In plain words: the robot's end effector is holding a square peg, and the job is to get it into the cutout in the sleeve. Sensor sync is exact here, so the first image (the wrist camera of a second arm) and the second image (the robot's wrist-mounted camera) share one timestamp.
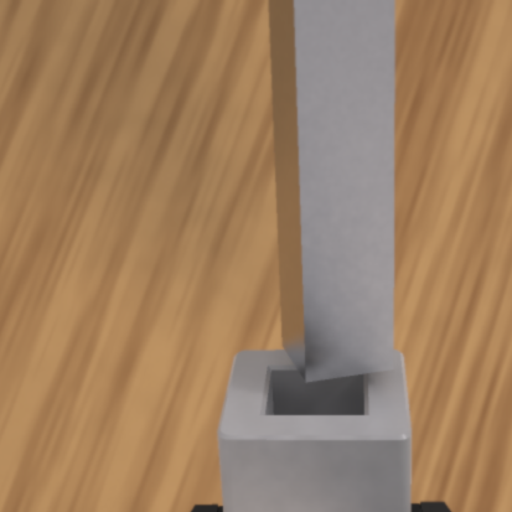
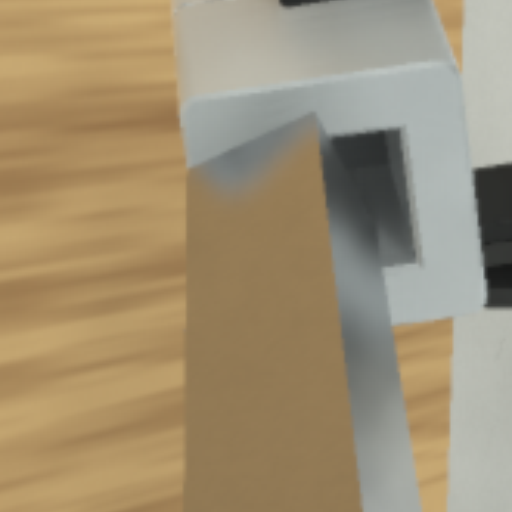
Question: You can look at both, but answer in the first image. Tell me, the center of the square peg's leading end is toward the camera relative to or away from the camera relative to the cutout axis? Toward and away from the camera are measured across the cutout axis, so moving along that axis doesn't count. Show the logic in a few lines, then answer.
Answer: The first image: tip at (336, 357), cutout at (315, 389)
The second image: tip at (281, 198), cutout at (335, 208)
Let g be the gap along the axis, d the offset away from the first image's camera, and s the offset to the right in the first image
s ≈ 2.6 mm
In the first image it looks 3.9 mm out along the axis: 0.88 g + 0.48 d - 0.01 s = 3.9
In the second image it looks -3.9 mm across the axis (right is positive): -1.0 d + 0.04 s = -3.9
Solving: g = 2.3 mm, d = 4.0 mm
So: Away
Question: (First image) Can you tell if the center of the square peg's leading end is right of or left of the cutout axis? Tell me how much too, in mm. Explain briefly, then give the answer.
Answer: Tip at (336, 357), cutout at (315, 389)
Gap along the axis ≈ 2.3 mm
Pushed straight in, it lands at (336, 373)
Its miss has a component of 21.1 px right
Scale that way ≈ 7.97 px/mm
Offset = 21.1 / 7.97 = 2.6 mm
So: 2.6 mm right
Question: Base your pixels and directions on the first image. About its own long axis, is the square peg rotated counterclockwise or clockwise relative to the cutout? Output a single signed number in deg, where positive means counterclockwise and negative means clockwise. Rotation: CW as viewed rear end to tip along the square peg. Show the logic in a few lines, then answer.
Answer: Across its tip, its midline runs from (293, 363) to (378, 351)
Matched to the cutout, that would run from (291, 357) to (380, 357)
So it's rolled about 18° counterclockwise
So: 18
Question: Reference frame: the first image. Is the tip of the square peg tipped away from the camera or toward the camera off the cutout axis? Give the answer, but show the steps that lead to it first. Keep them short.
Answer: Tip at (336, 357)
30 mm back along its center line: (331, 123)
If it were straight, that would be at (330, 125)
The difference has a component of 2.2 px away from the camera
At about 2.16 px/mm, that's 2.2 / 2.16 = 1.0 mm
Its rear end leans asin(1.0 / 30) = 2° that way, so its tip points toward the camera
So: Toward
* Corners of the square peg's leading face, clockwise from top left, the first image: (282, 345), (363, 334), (393, 369), (305, 382)
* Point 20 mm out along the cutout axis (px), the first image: (310, 238)
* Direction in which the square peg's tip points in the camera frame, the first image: [0.05, 0.93, 0.36]
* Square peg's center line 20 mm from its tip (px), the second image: (290, 308)
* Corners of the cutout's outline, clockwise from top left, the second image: (251, 151), (400, 130), (417, 265), (271, 286)
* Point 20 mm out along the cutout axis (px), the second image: (358, 317)
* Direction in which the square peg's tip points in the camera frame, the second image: [0.05, -0.35, 0.94]
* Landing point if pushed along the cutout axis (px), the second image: (279, 187)
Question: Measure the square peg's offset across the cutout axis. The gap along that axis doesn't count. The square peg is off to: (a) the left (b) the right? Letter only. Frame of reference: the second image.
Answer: a
